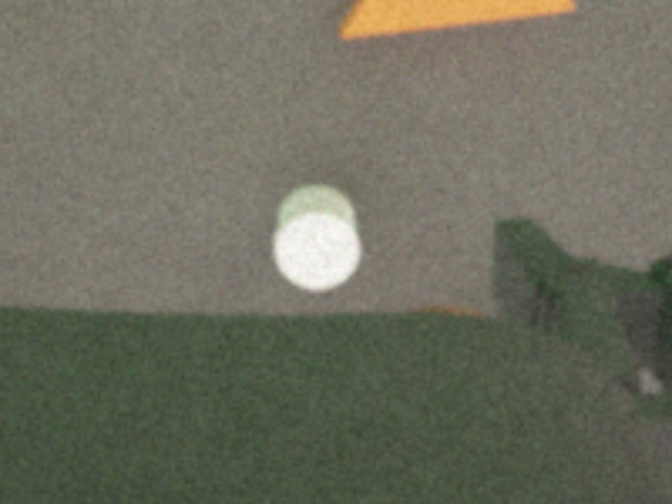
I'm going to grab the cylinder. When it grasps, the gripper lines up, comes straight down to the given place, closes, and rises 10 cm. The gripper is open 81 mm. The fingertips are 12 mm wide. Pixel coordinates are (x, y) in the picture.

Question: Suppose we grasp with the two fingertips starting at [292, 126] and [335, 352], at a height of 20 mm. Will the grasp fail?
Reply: No
